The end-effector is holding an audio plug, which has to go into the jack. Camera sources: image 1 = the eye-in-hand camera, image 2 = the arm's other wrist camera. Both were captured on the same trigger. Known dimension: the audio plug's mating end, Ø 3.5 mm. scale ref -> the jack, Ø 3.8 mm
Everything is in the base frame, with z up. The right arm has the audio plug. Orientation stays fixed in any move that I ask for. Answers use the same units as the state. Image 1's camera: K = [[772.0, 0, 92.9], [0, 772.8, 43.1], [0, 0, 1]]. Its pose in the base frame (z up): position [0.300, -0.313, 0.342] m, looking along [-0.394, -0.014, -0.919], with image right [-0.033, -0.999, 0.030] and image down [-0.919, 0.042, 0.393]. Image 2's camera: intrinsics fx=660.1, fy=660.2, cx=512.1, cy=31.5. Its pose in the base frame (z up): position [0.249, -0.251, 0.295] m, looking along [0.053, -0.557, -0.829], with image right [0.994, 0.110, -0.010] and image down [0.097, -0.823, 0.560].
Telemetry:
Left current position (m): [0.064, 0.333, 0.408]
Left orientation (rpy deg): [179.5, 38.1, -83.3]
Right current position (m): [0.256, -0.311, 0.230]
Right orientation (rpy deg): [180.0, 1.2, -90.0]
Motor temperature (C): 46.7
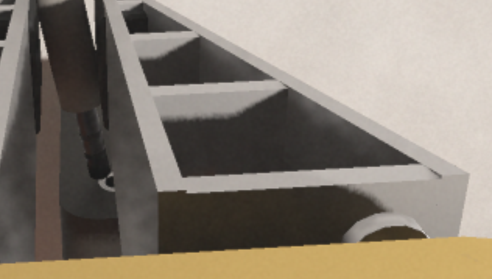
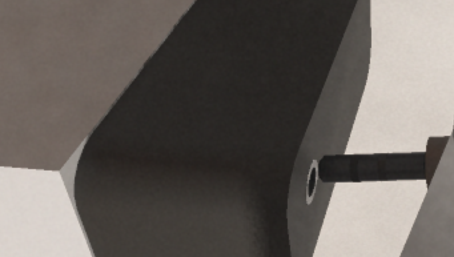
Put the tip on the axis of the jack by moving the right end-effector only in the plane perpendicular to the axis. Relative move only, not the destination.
[0.000, -0.003, 0.000]

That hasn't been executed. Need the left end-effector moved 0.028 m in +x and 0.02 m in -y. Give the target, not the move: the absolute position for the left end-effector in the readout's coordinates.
[0.092, 0.313, 0.408]
